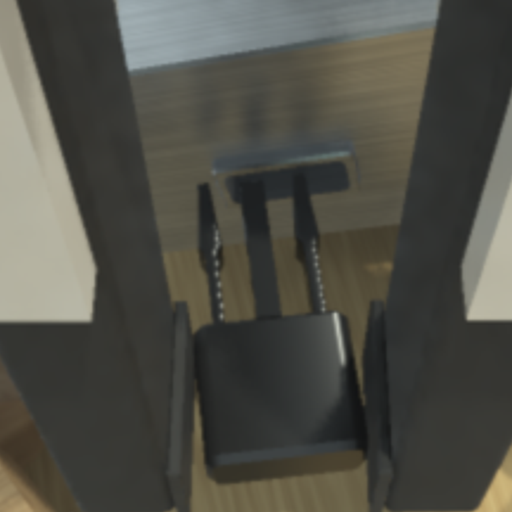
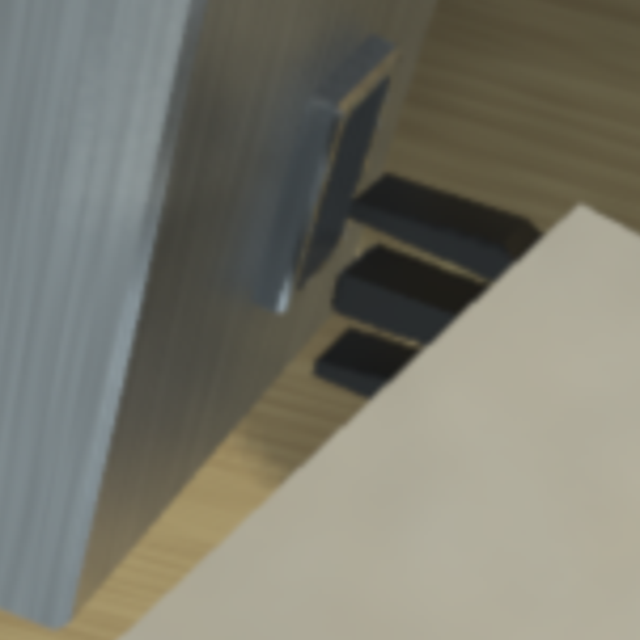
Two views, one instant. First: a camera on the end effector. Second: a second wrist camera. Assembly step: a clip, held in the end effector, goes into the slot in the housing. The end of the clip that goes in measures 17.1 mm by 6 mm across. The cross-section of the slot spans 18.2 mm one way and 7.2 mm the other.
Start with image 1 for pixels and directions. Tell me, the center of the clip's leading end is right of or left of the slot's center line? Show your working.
Leading end at [251, 191], slot at [287, 183]
Gap along the axis ≈ 3.2 mm
Pushed straight in, it lands at [251, 173]
Its miss has a component of 35.7 px left
Scale that way ≈ 6.79 px/mm
Offset = 35.7 / 6.79 = 5.3 mm
=> left
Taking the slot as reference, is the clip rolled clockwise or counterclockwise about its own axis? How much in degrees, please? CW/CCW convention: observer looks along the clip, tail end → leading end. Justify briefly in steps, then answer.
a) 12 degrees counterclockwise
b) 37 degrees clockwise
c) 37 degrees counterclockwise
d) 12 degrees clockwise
Across its leading end, its midline runs from [198, 197] to [304, 186]
Matched to the slot, that would run from [200, 203] to [303, 179]
So it's rolled about 12° clockwise
=> d
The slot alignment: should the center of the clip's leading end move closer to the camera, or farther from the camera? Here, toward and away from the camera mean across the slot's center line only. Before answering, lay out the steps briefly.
Image 1: leading end at [251, 191], slot at [287, 183]
Image 2: leading end at [349, 274], slot at [342, 185]
Let g be the gap along the axis, d the offset away from image 1's camera, and s the offset to the right in image 1
s ≈ -5.3 mm
In image 1 it looks 1.1 mm out along the axis: 0.8 g + 0.6 d + 0.01 s = 1.1
In image 2 it looks 3.2 mm out along the axis: 0.98 g + 0.18 d - 0.1 s = 3.2
Solving: g = 3.1 mm, d = -2.3 mm
=> farther
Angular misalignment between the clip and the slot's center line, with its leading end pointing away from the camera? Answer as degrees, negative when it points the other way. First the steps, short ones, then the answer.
If it were straight, the clip would be seen about 54° from end-on
It's seen about 53° from end-on
Its tail end leans 54 - 53 = 1° closer to the camera, so its leading end points farther from the camera
=> +1
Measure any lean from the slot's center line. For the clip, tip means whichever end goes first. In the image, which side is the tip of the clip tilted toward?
Left
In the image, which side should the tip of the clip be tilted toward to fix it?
Right
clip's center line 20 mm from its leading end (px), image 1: [267, 310]
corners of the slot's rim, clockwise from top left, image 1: [221, 176], [344, 159], [351, 190], [233, 205]
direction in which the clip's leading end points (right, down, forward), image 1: [-0.12, -0.92, 0.38]
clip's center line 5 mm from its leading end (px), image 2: [416, 299]
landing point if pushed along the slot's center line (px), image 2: [306, 254]
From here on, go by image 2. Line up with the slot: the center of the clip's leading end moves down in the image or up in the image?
up
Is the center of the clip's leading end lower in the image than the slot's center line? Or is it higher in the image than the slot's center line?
lower
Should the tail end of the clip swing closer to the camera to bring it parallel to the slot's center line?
no
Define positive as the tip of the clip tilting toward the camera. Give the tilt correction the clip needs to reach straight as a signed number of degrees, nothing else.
5
